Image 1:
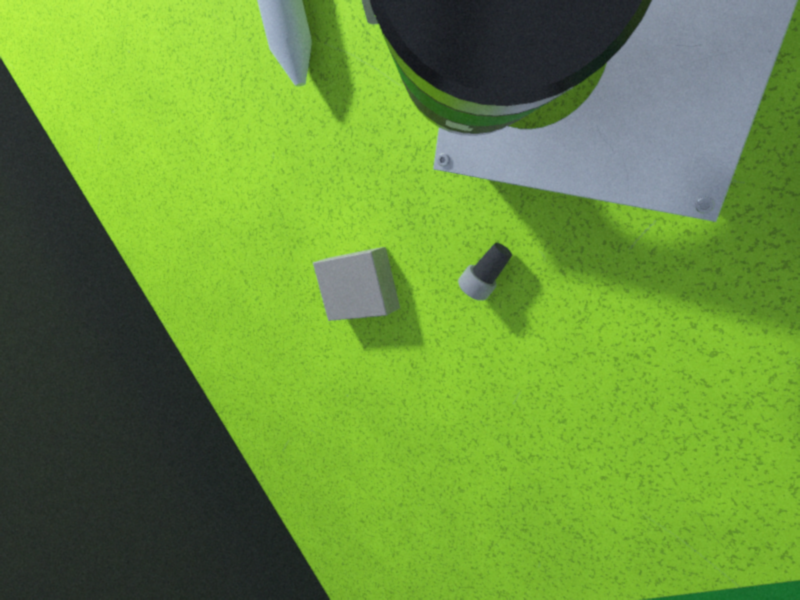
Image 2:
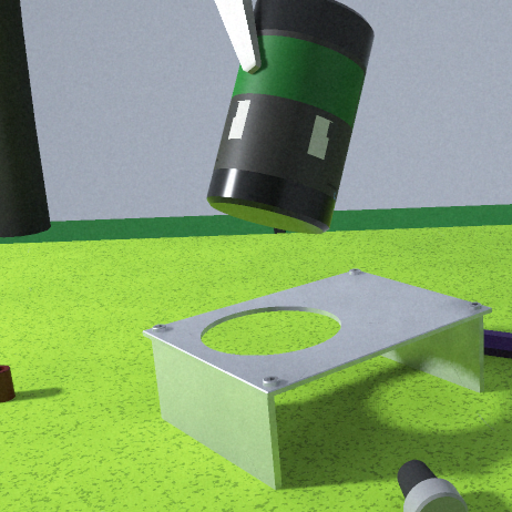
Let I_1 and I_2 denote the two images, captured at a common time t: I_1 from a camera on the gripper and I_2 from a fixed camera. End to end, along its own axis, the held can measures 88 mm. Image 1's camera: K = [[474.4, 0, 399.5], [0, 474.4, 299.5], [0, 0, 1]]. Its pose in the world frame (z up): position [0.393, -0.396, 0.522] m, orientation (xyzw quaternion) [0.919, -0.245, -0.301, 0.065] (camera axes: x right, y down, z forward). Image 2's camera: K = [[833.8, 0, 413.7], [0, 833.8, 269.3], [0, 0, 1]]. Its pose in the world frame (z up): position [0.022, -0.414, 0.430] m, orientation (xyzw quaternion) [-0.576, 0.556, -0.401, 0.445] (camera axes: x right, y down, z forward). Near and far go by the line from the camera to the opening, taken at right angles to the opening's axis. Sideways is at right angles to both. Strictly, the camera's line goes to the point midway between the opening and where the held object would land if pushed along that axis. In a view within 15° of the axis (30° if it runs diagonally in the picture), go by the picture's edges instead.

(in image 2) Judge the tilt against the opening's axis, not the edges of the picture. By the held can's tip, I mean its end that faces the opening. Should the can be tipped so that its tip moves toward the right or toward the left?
Its tip should move toward the right.
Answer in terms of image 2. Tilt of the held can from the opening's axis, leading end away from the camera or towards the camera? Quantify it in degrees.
20° towards
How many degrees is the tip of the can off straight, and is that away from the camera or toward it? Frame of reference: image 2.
20°, toward the camera
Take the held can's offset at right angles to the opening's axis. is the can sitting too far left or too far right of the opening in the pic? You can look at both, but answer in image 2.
too far right
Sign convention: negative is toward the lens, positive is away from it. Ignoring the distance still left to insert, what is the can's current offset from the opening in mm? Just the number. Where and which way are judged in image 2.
-9.0
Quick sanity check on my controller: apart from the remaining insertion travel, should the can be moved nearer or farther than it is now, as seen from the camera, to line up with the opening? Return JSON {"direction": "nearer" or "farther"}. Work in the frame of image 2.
{"direction": "farther"}
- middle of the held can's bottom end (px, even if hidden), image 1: (474, 57)
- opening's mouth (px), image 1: (533, 52)
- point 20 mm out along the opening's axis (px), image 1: (518, 44)
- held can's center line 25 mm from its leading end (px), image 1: (481, 38)
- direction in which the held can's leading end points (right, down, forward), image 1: [0.08, -0.27, 0.96]
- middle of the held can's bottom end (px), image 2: (267, 219)
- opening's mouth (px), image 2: (271, 328)
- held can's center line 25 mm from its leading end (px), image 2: (281, 160)
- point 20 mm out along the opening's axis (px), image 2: (267, 285)
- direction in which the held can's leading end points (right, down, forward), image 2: [-0.21, 0.97, -0.11]
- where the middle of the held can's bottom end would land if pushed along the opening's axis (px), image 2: (277, 335)
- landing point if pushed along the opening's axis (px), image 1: (521, 74)
